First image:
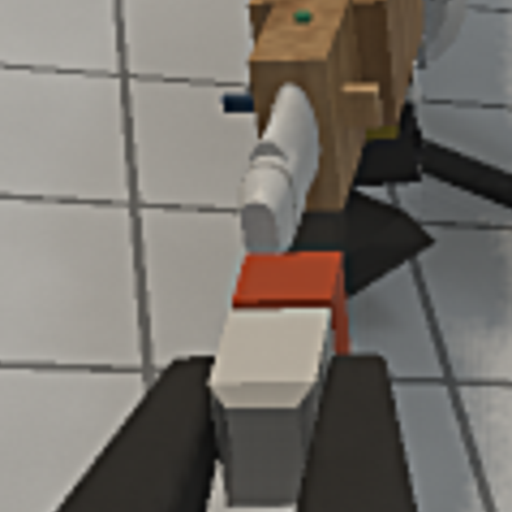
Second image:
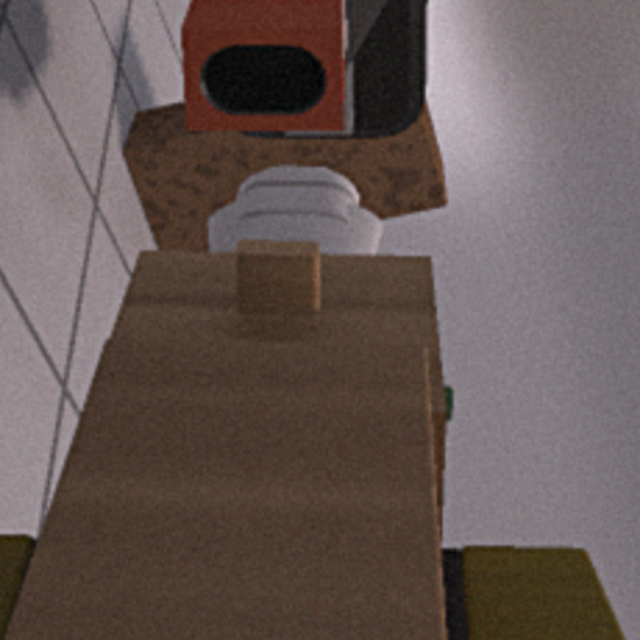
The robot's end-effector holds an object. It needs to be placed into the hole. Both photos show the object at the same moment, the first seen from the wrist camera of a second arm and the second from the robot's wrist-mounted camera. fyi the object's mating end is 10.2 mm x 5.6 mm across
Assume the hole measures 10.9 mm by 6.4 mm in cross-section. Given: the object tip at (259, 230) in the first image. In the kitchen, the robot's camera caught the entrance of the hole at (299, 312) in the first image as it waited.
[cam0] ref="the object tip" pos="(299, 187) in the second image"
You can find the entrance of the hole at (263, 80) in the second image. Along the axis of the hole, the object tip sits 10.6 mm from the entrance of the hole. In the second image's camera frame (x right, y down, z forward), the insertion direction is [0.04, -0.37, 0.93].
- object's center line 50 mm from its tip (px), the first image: (335, 34)
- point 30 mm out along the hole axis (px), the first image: (331, 170)
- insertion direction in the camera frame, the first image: [-0.03, 0.49, -0.87]
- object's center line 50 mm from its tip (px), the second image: (253, 592)
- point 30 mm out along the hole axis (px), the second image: (235, 245)
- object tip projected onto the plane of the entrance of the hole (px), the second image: (304, 134)
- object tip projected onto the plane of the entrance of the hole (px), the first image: (244, 283)
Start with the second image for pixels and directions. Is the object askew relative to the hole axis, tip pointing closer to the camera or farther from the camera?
farther
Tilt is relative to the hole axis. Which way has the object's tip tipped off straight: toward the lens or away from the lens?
Away from the lens, by 3°.
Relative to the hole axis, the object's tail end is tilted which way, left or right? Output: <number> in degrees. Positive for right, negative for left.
-1
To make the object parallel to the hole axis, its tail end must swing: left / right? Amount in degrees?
right, 1°
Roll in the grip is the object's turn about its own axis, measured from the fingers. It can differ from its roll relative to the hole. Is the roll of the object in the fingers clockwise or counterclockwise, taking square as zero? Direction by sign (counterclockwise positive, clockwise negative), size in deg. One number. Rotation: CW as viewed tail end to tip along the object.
0
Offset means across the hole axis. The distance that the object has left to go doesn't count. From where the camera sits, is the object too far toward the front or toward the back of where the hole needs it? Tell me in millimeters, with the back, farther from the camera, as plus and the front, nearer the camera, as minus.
+5 mm
